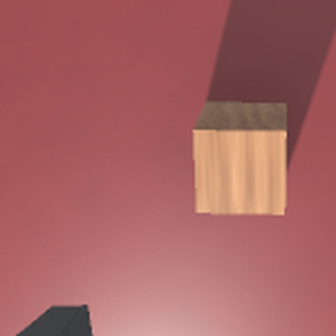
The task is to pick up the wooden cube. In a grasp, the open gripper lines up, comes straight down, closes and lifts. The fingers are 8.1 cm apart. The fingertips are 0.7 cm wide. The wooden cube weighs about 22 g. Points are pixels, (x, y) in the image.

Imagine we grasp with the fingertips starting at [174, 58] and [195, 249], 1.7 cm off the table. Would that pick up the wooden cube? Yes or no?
No
